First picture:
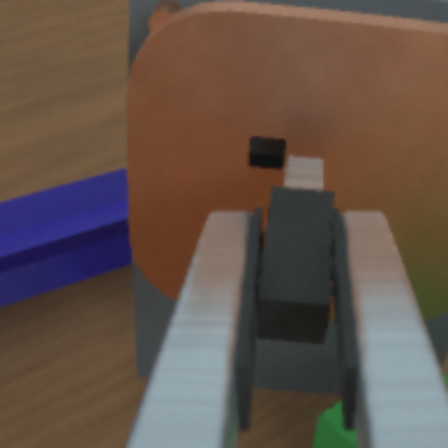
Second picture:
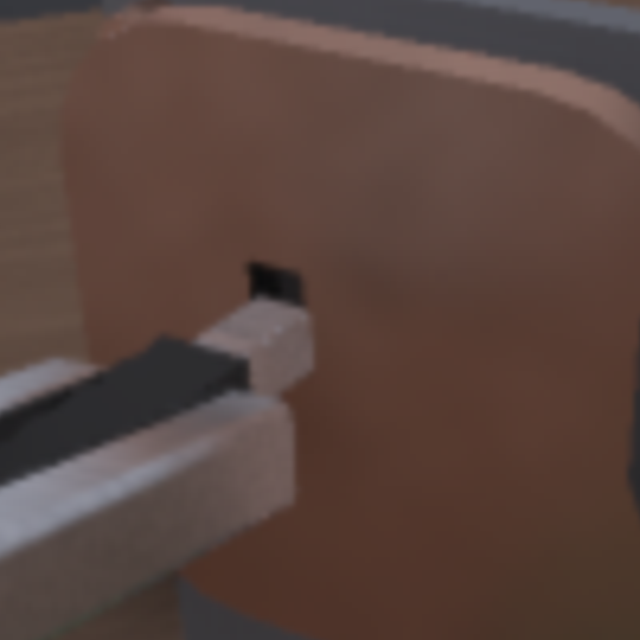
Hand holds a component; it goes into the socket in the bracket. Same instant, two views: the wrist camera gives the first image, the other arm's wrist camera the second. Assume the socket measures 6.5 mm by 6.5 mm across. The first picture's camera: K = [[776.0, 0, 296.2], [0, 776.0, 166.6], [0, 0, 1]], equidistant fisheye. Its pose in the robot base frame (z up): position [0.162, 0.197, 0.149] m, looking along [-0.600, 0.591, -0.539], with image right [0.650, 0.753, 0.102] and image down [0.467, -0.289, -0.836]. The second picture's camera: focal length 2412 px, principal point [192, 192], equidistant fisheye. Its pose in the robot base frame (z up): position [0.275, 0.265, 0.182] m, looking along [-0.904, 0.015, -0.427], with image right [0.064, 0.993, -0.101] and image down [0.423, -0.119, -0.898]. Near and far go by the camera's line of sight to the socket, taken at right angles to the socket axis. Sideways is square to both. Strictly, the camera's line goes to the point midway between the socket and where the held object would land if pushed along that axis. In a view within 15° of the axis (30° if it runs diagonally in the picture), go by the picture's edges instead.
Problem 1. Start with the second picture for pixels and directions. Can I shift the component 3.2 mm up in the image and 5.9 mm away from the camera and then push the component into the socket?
Yes. It's already straight, so go ahead.
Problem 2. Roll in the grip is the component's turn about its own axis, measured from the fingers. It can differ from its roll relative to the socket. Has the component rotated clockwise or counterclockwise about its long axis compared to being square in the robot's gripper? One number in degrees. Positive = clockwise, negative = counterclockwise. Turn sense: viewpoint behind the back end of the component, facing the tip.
4
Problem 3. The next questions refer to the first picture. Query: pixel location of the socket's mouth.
[267, 153]
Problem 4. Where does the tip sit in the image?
[304, 172]
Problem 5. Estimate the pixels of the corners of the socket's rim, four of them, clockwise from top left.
[250, 135], [287, 139], [283, 170], [247, 166]
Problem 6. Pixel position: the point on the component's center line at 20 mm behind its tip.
[298, 245]
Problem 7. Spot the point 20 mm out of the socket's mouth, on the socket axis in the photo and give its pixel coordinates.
[261, 220]
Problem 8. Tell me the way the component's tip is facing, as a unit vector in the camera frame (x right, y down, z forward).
[0.05, -0.54, 0.84]
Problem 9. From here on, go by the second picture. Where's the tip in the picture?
[286, 332]
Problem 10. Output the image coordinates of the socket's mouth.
[277, 296]
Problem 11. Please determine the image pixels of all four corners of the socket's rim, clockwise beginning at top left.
[246, 258], [302, 273], [308, 334], [252, 319]
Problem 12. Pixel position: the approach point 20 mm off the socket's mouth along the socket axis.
[145, 393]
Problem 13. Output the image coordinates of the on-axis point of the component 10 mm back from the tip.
[216, 381]
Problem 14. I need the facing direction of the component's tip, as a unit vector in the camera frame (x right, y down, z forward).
[0.64, -0.39, 0.66]
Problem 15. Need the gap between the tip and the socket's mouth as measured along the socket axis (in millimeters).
7.3 mm
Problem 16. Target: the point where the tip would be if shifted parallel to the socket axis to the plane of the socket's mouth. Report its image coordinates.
[332, 297]
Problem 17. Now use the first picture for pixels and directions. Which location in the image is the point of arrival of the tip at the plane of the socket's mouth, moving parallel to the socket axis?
[304, 149]
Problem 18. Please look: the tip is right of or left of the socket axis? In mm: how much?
Right, 6.6 mm
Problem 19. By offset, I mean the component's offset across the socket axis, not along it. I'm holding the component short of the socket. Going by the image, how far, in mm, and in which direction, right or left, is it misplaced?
6.6 mm, right
